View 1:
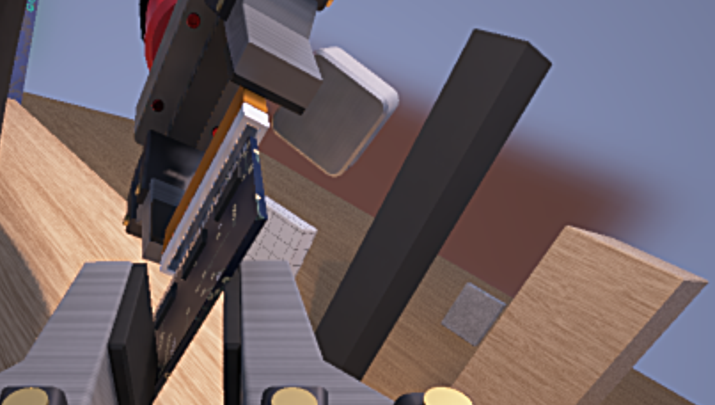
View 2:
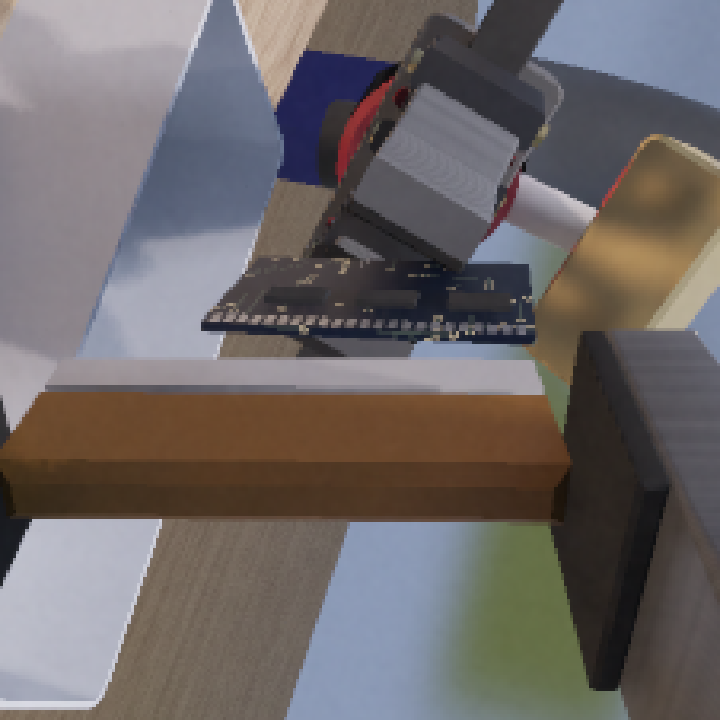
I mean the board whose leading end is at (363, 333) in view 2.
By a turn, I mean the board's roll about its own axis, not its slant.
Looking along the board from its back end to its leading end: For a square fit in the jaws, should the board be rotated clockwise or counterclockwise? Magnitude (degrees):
Counterclockwise, 29 deg
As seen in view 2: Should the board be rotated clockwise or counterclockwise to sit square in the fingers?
Clockwise
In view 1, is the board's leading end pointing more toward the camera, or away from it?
Away
